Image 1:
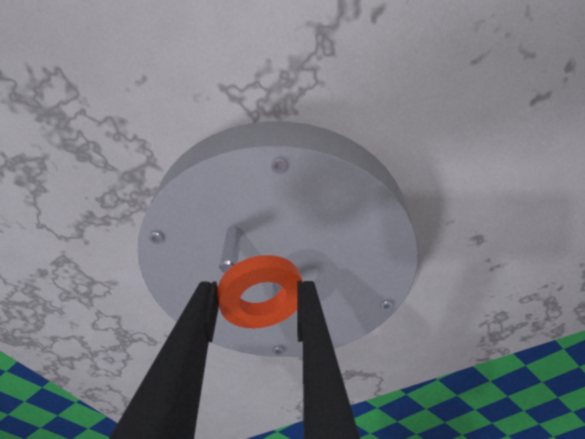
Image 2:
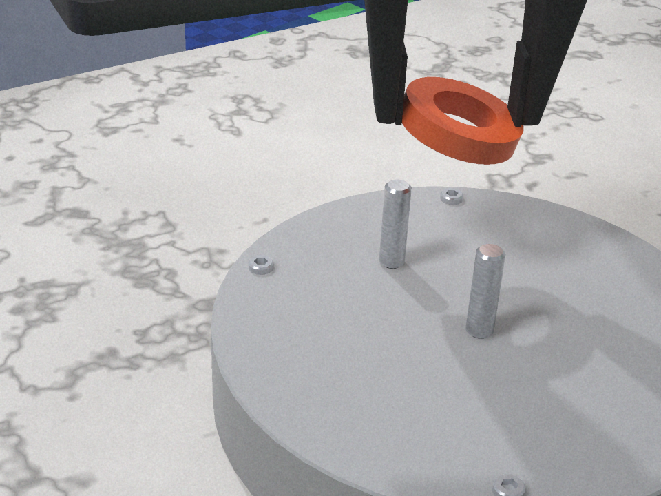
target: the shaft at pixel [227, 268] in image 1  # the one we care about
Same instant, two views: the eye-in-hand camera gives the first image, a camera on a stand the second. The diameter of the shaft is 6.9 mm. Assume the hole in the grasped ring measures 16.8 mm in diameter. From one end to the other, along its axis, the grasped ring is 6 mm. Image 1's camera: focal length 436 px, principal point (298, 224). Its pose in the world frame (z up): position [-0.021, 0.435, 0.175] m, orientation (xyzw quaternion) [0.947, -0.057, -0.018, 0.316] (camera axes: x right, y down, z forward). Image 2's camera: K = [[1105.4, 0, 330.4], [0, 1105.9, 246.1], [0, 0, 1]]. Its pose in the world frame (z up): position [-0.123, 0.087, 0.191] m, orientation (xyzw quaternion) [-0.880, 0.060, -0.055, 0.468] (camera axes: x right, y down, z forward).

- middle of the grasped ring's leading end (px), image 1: (259, 286)
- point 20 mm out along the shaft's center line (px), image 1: (220, 307)
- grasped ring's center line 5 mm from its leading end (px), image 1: (262, 296)
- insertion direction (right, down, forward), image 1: [0.00, -0.60, 0.80]
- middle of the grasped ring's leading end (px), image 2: (456, 130)
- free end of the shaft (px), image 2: (398, 184)
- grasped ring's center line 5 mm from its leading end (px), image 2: (463, 113)
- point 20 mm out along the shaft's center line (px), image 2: (404, 114)
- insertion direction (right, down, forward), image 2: [-0.04, 0.83, 0.56]
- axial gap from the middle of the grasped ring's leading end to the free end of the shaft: 13.7 mm
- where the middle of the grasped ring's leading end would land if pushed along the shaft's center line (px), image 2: (450, 177)
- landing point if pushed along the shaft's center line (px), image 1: (262, 261)

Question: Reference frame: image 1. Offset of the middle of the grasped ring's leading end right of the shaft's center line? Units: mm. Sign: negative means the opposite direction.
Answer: 13.0

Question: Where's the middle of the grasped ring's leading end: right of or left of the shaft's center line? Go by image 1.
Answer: right

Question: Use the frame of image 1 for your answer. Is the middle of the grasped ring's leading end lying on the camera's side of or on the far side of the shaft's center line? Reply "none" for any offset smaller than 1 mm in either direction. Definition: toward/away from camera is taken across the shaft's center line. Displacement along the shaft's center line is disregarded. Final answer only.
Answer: camera's side

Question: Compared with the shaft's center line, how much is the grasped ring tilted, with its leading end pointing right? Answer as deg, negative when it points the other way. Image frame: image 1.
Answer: -14
